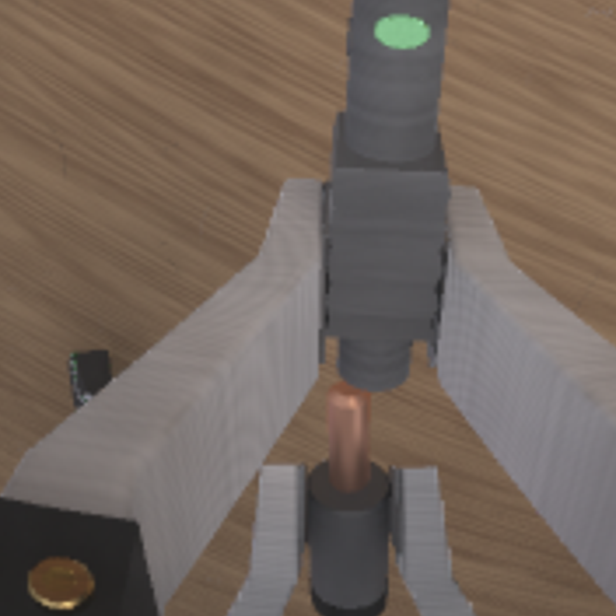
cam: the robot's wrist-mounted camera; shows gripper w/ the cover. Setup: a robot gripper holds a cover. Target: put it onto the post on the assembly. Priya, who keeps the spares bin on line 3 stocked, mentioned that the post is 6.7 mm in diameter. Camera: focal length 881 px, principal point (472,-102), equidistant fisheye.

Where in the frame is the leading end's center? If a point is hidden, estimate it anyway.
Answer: (373,369)
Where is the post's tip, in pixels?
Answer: (349,388)
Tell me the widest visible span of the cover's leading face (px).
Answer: 73 px
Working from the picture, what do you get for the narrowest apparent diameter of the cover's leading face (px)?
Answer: 46 px
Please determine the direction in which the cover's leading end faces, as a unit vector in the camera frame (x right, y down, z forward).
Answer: [-0.10, 0.98, 0.19]
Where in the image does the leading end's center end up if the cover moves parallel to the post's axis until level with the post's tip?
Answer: (372,394)
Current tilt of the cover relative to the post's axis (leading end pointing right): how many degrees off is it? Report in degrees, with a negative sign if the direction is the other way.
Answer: -1
